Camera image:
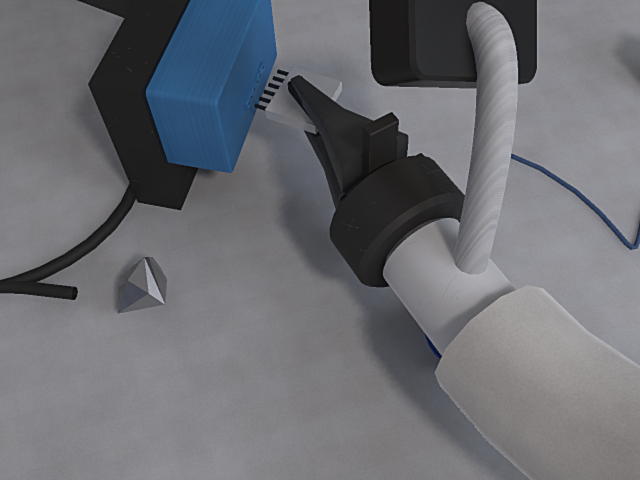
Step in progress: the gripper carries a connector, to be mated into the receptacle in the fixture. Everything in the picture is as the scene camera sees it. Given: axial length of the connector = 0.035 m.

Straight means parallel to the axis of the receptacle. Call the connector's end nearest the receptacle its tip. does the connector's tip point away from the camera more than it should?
yes

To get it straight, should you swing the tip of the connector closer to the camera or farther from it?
closer

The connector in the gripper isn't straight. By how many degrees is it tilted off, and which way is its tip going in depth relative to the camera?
7.9°, tip away from the camera

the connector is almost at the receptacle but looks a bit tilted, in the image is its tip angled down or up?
its tip is angled up.

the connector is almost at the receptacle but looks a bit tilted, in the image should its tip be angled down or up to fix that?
its tip should be angled down.

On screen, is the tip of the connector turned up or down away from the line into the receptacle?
up
